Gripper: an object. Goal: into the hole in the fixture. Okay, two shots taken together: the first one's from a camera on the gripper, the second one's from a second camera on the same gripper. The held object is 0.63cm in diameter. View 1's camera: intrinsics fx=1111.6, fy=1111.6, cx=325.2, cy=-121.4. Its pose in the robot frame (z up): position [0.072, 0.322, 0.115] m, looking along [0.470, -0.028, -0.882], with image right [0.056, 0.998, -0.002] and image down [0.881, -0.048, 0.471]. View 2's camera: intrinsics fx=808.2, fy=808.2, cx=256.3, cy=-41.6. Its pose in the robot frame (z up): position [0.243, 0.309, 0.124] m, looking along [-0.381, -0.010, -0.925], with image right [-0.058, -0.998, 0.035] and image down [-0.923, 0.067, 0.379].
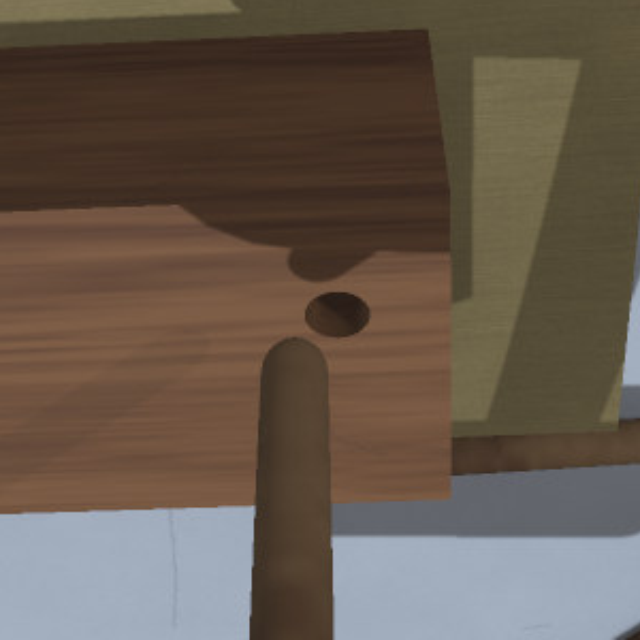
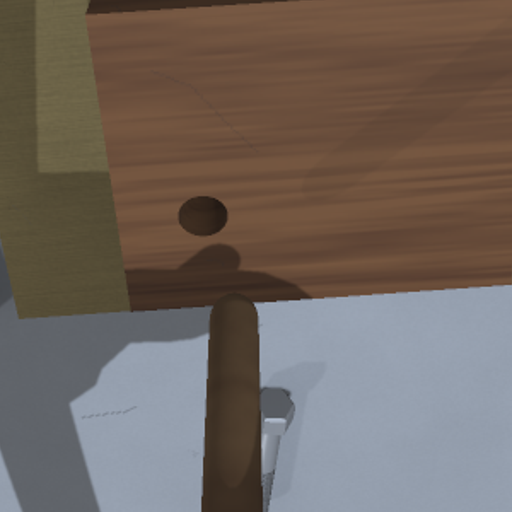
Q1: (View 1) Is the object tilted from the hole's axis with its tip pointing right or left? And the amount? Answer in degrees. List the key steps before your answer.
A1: Tip at (294, 347)
20 mm back along its center line: (292, 550)
If it were straight, that would be at (288, 558)
The difference has a component of 4.5 px right
At about 12.59 px/mm, that's 4.5 / 12.59 = 0.4 mm
Its tail end leans asin(0.4 / 20) = 1° that way, so its tip points left
So: Left, 1 degree

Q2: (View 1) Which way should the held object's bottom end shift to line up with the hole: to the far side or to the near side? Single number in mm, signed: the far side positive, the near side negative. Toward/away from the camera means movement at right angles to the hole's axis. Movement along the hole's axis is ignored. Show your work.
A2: View 1: tip at (294, 347), hole at (337, 315)
View 2: tip at (234, 300), hole at (203, 216)
Let g be the gap along the axis, d the offset away from view 1's camera, and s the offset to the right in view 1
s ≈ -4.2 mm
In view 1 it looks 2.8 mm out along the axis: 0.76 g + 0.65 d + 0.01 s = 2.8
In view 2 it looks 10.4 mm out along the axis: 0.64 g - 0.77 d + 0.04 s = 10.4
Solving: g = 9.0 mm, d = -6.2 mm
So: 6.2

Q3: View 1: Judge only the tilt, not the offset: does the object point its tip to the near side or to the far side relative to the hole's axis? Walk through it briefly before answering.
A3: Tip at (294, 347)
20 mm back along its center line: (292, 550)
If it were straight, that would be at (288, 558)
The difference has a component of 7.6 px to the near side
At about 7.49 px/mm, that's 7.6 / 7.49 = 1.0 mm
Its tail end leans asin(1.0 / 20) = 3° that way, so its tip points to the far side
So: Far side
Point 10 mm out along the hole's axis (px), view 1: (338, 398)
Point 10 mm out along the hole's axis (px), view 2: (201, 269)
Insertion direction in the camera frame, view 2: [-0.03, -0.38, 0.92]
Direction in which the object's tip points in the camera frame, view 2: [-0.02, -0.43, 0.90]
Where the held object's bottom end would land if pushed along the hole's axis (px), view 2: (233, 250)
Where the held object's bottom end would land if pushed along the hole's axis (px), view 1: (297, 272)

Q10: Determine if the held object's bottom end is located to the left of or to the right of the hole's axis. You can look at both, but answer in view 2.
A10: Right

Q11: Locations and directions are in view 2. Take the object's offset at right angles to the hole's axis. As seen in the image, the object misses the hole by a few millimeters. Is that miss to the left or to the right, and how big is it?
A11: To the right, 4.4 mm
